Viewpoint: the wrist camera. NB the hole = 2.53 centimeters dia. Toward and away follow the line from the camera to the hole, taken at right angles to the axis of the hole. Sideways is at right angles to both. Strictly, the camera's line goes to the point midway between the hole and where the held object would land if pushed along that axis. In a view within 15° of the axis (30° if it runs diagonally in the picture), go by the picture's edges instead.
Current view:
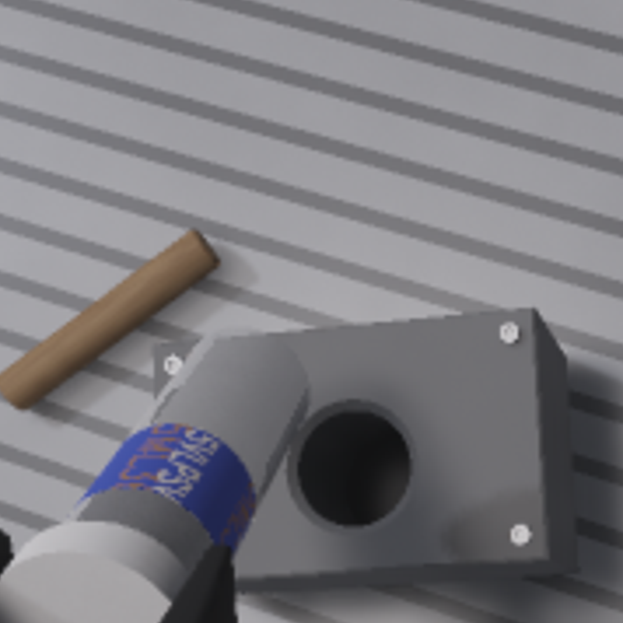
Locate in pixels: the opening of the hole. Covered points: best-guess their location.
(351, 467)

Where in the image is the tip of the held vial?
(248, 385)

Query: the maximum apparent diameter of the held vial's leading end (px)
117 px

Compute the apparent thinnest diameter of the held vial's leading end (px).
101 px

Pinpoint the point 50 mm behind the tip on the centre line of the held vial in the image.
(171, 509)

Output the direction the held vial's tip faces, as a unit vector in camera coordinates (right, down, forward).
[0.11, -0.50, 0.86]

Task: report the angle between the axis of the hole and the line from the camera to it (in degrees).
17 degrees

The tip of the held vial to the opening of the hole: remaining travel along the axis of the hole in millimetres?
39.1 mm

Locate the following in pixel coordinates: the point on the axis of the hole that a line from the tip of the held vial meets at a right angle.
(294, 441)

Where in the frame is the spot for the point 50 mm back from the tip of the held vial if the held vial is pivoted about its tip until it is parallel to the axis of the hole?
(136, 326)

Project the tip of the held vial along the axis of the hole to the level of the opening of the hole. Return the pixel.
(310, 418)

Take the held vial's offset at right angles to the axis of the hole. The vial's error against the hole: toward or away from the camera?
Away

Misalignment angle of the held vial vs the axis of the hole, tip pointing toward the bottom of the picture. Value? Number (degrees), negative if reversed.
-28

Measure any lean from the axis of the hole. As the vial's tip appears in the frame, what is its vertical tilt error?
Tip tilted up

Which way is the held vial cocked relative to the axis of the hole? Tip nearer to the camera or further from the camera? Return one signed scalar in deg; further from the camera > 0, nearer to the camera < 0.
20

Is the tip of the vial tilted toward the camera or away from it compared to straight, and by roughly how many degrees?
Away from the camera, 20°
